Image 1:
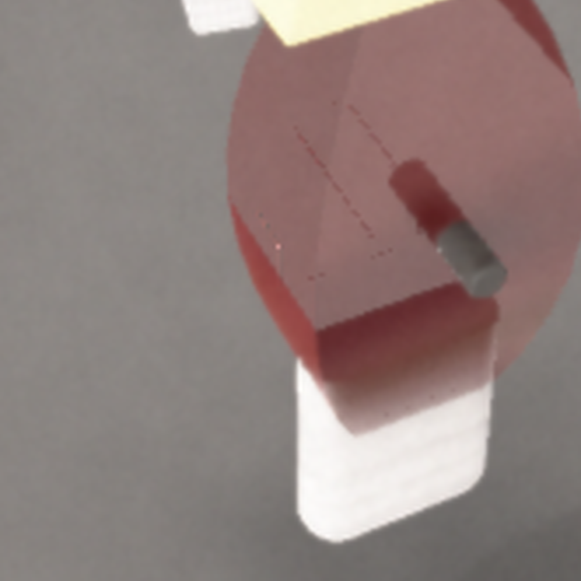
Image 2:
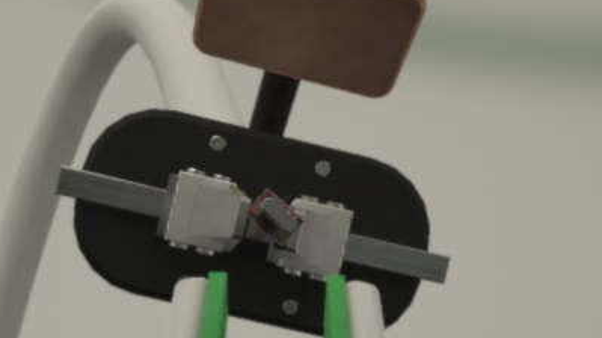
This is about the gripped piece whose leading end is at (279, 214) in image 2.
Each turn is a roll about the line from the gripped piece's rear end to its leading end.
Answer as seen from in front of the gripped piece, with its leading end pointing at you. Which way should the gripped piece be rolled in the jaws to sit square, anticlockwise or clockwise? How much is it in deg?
29 degrees anticlockwise

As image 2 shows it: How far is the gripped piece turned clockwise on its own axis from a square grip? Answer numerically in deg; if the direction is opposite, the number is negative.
29

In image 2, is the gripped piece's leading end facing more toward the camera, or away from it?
toward

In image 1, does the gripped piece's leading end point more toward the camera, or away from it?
away

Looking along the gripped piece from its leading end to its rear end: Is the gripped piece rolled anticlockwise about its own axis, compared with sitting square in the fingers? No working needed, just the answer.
no
